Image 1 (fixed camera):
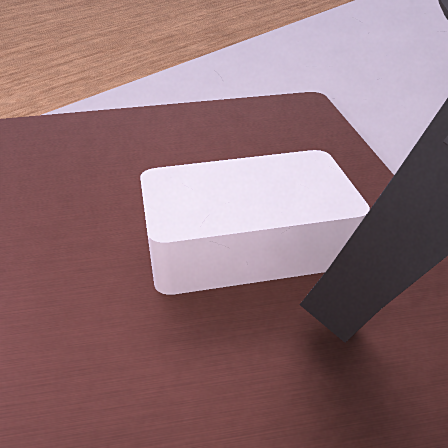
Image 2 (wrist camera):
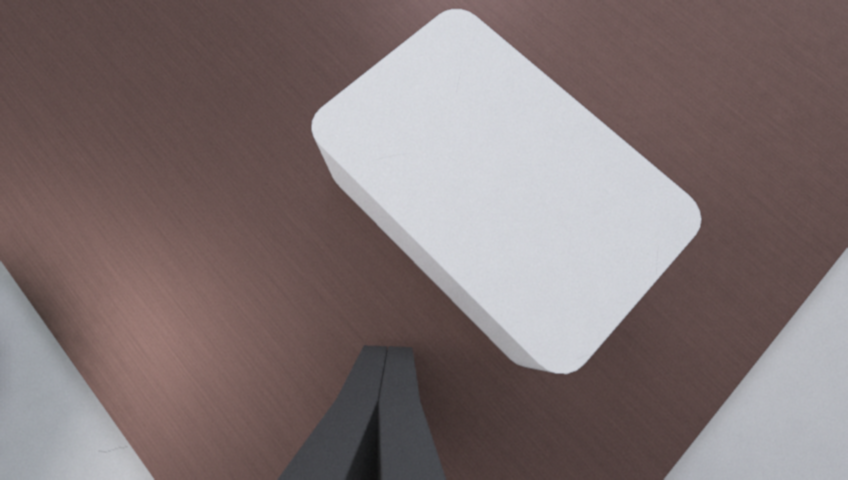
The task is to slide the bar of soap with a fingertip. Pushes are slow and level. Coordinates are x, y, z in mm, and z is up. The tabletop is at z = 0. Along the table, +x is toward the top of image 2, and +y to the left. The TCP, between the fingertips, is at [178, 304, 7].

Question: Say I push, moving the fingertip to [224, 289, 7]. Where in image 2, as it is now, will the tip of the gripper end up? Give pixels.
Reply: [439, 223]

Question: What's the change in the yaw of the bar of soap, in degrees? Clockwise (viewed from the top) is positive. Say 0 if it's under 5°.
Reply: 14
